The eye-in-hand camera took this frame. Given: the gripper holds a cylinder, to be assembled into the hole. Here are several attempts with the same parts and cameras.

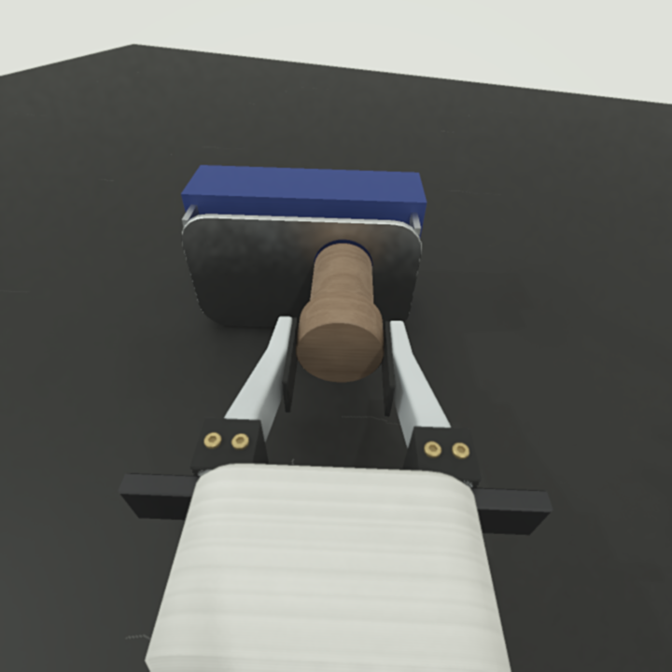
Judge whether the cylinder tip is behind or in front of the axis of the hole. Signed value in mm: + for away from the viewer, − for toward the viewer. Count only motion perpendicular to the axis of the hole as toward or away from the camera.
0
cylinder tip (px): (343, 268)
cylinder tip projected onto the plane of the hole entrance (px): (343, 265)
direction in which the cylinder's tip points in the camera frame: [0.03, -0.70, 0.72]

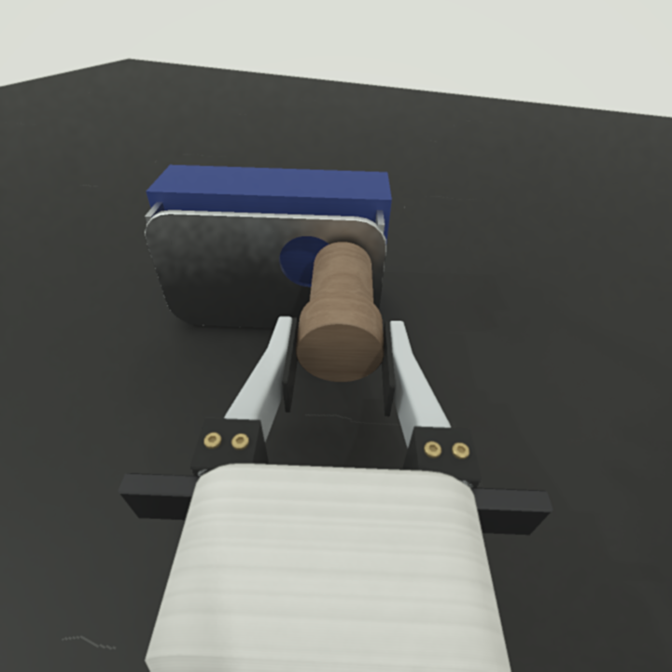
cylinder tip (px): (342, 266)
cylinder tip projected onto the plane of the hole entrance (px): (342, 264)
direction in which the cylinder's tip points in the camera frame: [0.03, -0.71, 0.70]

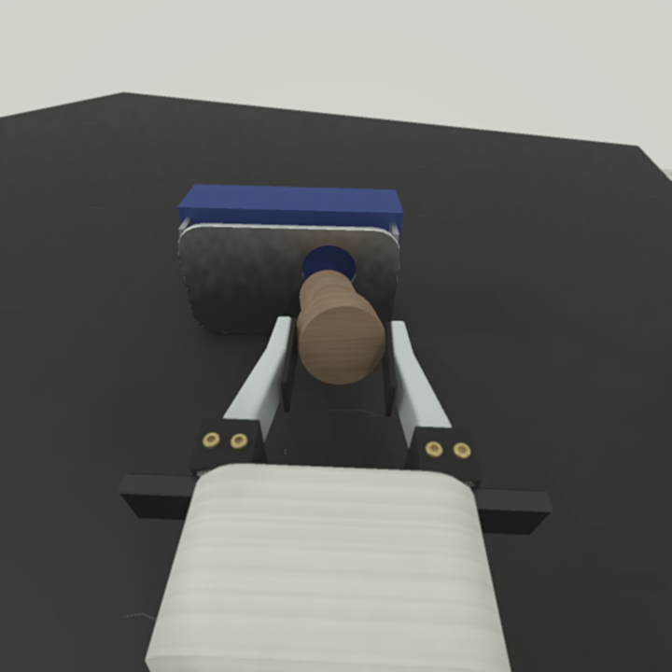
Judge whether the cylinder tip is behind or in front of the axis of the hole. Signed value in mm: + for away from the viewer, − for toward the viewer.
+6
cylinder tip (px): (327, 296)
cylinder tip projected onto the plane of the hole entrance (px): (327, 279)
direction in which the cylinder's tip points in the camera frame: [-0.12, -0.42, 0.90]

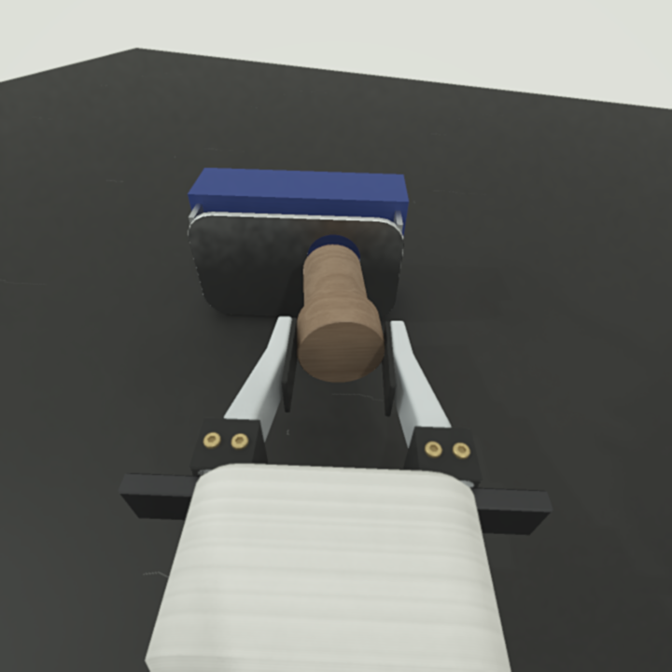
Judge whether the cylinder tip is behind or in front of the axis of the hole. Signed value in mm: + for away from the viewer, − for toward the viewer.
-9
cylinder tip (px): (332, 269)
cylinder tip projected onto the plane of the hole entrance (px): (333, 243)
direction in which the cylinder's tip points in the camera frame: [-0.07, -0.68, 0.73]

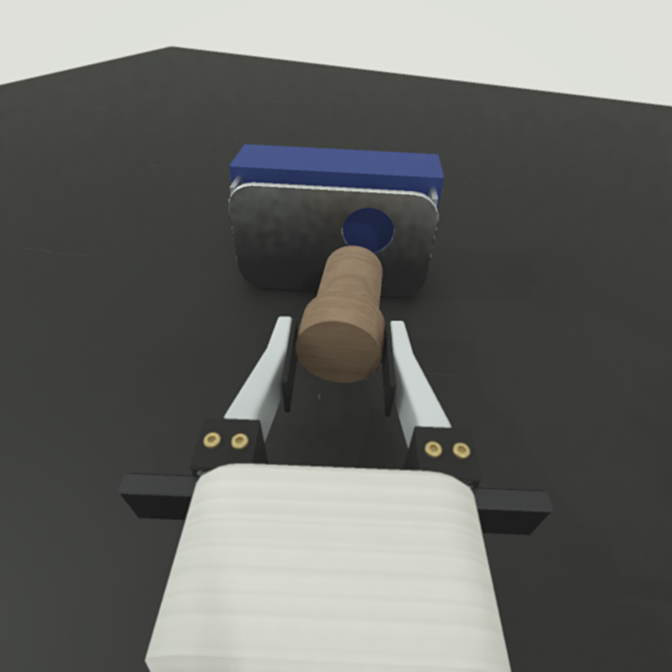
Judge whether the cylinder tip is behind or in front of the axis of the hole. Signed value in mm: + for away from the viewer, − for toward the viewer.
0
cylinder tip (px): (353, 271)
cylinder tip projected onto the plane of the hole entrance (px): (357, 230)
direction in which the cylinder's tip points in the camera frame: [0.14, -0.67, 0.73]
